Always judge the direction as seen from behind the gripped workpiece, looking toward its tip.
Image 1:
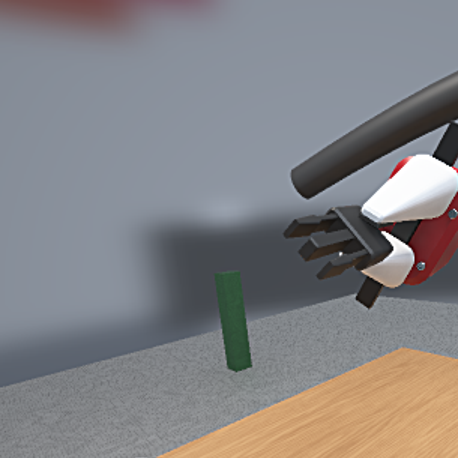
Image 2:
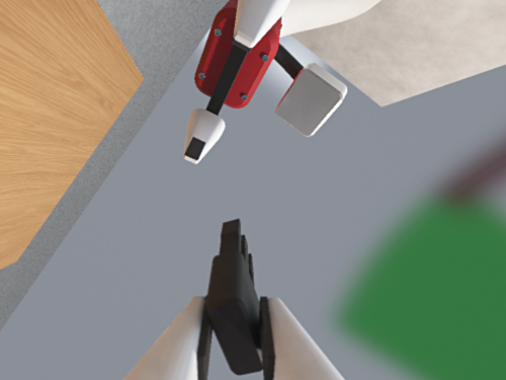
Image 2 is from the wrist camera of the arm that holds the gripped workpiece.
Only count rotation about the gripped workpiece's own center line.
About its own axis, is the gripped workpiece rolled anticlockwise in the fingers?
Yes
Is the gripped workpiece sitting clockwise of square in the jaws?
No
